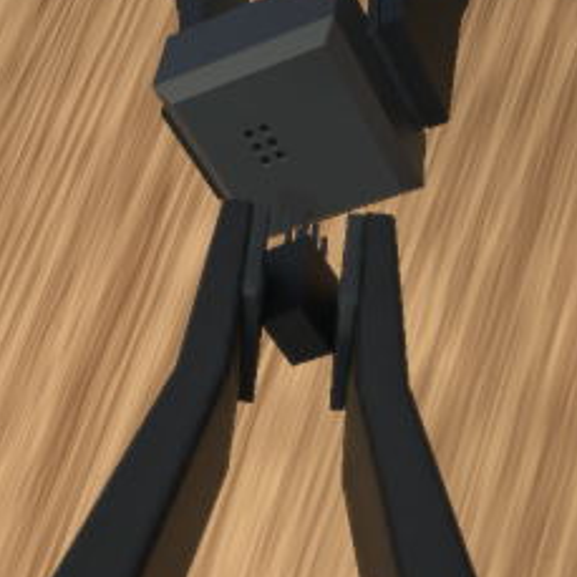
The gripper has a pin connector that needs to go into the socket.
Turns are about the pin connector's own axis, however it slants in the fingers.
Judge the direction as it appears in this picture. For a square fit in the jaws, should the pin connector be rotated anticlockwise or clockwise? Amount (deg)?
32° clockwise
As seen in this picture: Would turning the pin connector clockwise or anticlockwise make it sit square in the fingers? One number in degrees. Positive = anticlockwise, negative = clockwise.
-32
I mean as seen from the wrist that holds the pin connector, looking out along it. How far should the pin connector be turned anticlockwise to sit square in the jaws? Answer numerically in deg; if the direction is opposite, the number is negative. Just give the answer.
-32
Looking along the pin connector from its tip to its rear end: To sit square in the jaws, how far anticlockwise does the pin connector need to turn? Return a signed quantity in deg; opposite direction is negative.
32
